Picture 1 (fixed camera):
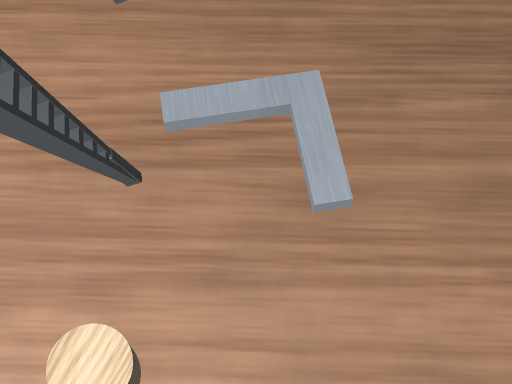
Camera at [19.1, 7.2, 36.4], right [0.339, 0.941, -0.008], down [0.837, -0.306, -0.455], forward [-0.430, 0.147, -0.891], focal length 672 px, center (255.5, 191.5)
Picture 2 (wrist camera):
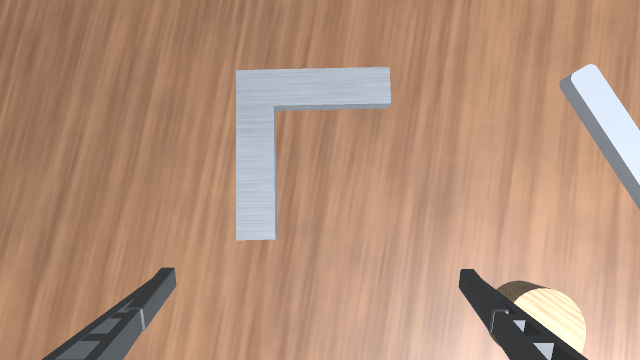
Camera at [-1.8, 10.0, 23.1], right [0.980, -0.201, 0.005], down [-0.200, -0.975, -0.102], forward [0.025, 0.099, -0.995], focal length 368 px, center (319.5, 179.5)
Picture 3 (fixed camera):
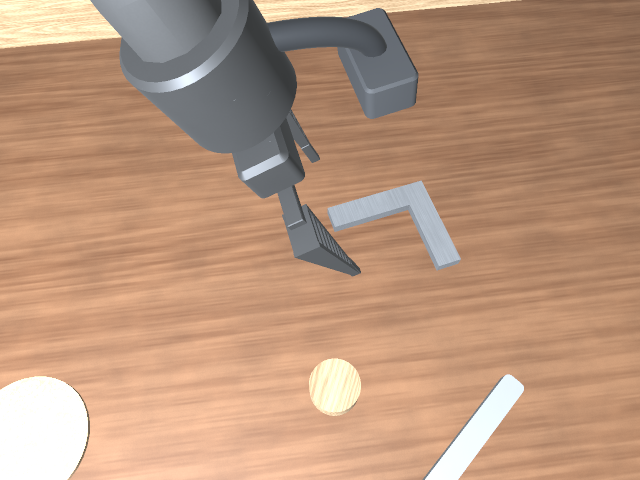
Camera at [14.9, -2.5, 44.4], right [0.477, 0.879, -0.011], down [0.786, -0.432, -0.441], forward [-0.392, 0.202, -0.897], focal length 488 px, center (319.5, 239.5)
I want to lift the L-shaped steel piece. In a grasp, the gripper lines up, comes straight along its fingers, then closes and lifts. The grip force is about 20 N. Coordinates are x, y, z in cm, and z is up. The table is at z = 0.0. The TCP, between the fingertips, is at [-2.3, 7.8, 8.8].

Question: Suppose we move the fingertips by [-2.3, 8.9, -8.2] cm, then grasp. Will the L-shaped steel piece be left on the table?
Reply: No
